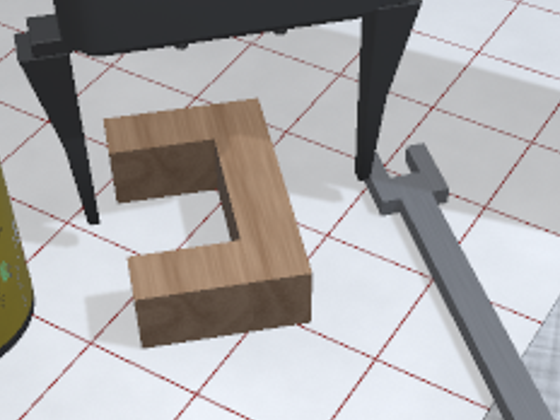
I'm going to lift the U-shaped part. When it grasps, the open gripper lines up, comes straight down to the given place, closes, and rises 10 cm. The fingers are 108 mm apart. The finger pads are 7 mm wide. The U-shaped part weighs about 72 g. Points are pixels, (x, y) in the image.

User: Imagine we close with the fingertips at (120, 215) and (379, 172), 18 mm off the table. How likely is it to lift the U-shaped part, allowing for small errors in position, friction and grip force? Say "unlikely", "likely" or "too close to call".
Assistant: likely
